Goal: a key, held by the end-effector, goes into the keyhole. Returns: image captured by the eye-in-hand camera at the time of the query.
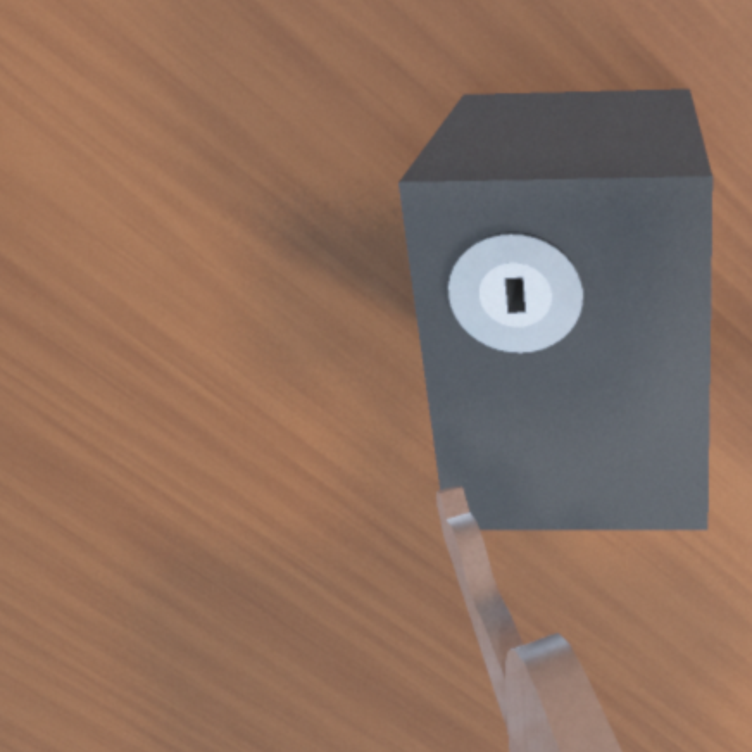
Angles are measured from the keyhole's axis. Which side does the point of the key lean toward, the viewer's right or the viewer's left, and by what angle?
The viewer's left, 22°
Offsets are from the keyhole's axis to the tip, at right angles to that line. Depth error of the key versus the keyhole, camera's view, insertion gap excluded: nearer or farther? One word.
farther
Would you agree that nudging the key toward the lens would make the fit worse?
No
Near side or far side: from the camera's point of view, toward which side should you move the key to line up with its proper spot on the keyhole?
Near side
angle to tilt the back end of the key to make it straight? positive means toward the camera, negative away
-15°
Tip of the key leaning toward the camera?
No
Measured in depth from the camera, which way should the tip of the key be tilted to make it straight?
Toward the camera
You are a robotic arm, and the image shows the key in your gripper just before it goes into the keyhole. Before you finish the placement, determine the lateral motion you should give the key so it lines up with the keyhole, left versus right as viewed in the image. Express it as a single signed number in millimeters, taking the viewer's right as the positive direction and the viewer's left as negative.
+1.6 mm
